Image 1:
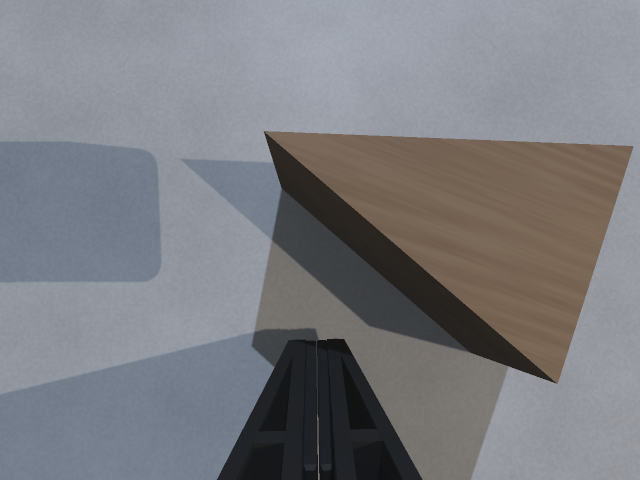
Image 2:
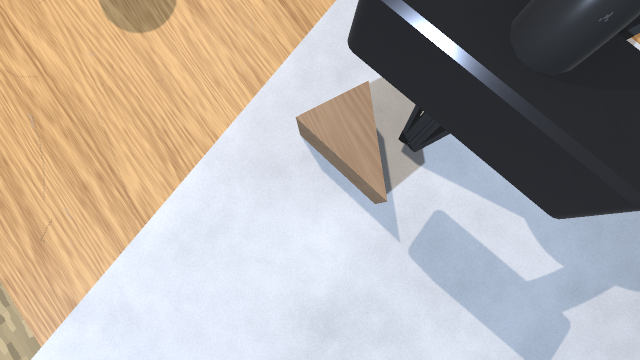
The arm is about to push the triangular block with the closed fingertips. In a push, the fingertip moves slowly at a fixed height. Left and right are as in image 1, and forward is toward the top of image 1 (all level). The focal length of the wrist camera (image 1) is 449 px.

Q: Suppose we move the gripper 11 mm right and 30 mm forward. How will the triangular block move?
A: It slides, and turns clockwise by about 30° (seen from above).
